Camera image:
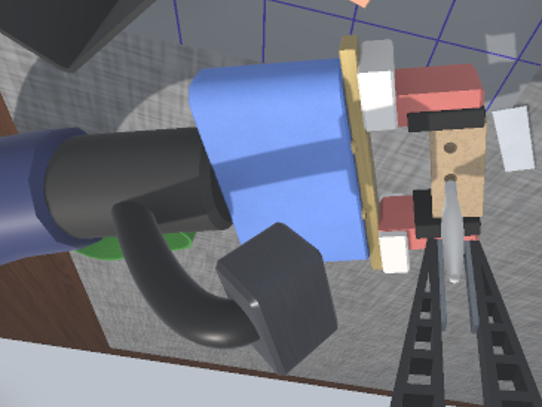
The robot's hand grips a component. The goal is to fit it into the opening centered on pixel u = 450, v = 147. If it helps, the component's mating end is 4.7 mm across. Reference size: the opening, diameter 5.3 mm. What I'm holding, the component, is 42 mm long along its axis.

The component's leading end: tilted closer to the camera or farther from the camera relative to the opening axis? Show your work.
Leading end at (450, 184)
30 mm back along its center line: (453, 248)
If it were straight, that would be at (455, 241)
The difference has a component of 7.3 px farther from the camera
At about 2.11 px/mm, that's 7.3 / 2.11 = 3.5 mm
Its rear end leans asin(3.5 / 30) = 7° that way, so its leading end points closer to the camera
Final answer: closer

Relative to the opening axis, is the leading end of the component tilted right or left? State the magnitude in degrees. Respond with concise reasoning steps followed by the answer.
Leading end at (450, 184)
30 mm back along its center line: (453, 248)
If it were straight, that would be at (455, 241)
The difference has a component of 2.7 px left
At about 3.01 px/mm, that's 2.7 / 3.01 = 0.9 mm
Its rear end leans asin(0.9 / 30) = 2° that way, so its leading end points right
Final answer: right, 2°

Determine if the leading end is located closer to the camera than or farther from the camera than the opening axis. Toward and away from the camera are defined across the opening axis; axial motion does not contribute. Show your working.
Leading end at (450, 184), opening at (450, 147)
Gap along the axis ≈ 6.8 mm
Pushed straight in, it lands at (449, 173)
Its miss has a component of 25.9 px farther from the camera
Scale that way ≈ 2.07 px/mm
Offset = 25.9 / 2.07 = 12.5 mm
Final answer: farther
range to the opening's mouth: 17.8 cm
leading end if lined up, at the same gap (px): (451, 158)
